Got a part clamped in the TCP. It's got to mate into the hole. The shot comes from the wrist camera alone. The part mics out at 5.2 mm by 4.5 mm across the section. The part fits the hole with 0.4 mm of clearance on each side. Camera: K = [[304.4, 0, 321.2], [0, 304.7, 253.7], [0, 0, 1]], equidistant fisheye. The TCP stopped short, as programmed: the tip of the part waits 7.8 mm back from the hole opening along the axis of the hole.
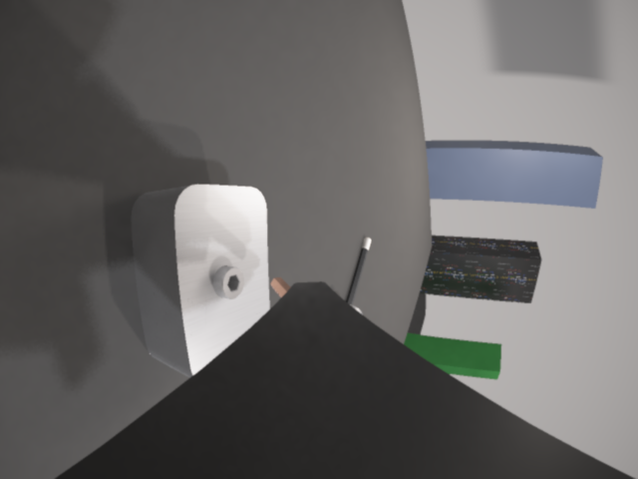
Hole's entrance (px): [234, 283]
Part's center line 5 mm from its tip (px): [282, 288]
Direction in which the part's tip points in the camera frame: [-0.49, -0.32, 0.81]
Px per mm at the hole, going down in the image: 2.9
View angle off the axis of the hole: 47 degrees
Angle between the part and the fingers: 28 degrees
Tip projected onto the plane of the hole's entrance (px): [260, 280]
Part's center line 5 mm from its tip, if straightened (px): [288, 284]
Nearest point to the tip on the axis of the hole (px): [250, 286]
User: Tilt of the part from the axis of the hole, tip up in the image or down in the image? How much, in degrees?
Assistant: Up, 21 degrees
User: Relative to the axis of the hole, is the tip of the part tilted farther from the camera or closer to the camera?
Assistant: Farther
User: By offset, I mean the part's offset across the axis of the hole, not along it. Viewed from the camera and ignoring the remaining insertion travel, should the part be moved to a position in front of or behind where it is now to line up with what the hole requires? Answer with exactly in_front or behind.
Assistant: in_front
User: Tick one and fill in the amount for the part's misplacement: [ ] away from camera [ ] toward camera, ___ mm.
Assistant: Away from camera, 14.3 mm
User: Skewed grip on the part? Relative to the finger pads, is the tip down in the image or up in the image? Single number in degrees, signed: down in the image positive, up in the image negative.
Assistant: -10
